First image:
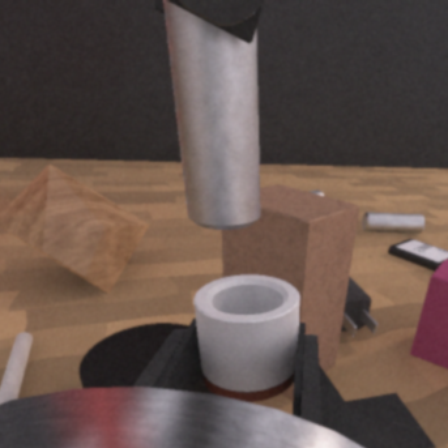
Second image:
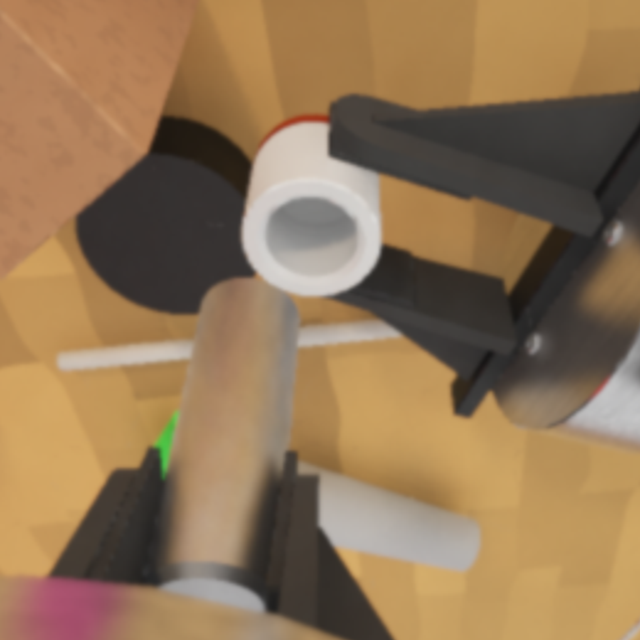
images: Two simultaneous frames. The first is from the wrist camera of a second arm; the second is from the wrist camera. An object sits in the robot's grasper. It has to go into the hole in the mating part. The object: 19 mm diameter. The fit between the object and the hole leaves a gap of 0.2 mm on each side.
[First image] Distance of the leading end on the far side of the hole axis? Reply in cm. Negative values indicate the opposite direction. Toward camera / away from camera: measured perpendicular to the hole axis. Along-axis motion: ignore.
+1.04
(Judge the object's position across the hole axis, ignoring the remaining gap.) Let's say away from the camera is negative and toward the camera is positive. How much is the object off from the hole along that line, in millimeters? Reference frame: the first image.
-10.4 mm
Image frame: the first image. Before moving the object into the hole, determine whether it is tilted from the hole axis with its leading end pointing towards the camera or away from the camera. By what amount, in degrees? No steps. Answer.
0°
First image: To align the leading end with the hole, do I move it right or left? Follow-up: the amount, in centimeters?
0.49 cm right
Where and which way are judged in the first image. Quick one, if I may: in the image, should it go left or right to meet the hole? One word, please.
right
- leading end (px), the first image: (225, 221)
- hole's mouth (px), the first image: (247, 295)
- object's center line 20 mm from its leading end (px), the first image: (219, 140)
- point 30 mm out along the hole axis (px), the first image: (243, 180)
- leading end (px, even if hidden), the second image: (251, 311)
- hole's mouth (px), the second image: (311, 242)
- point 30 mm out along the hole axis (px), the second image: (303, 343)
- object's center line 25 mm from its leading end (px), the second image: (237, 407)
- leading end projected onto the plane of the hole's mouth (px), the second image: (259, 256)
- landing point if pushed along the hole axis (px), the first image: (229, 280)
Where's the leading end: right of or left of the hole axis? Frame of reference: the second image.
left
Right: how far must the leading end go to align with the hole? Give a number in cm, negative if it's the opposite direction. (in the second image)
+1.02
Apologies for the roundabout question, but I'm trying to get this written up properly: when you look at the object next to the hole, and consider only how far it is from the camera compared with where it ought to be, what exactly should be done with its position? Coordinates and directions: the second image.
Move it closer to the camera
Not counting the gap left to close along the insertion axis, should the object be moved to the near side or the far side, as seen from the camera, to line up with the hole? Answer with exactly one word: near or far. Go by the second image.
near
